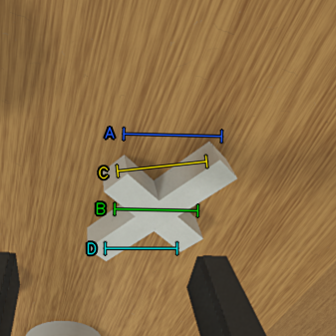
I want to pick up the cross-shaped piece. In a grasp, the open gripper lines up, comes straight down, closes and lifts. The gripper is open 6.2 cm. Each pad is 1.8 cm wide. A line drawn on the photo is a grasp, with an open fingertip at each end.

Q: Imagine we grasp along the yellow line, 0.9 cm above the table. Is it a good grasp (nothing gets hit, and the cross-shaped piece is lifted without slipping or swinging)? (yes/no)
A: no
